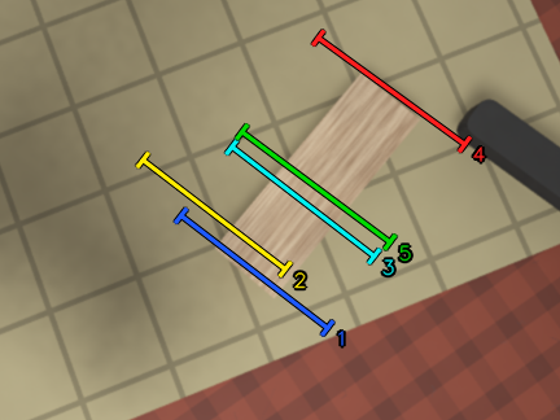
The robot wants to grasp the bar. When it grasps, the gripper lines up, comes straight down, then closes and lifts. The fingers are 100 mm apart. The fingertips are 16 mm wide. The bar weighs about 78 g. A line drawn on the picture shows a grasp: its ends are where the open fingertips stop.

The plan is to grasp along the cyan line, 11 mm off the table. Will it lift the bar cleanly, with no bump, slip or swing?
Yes.
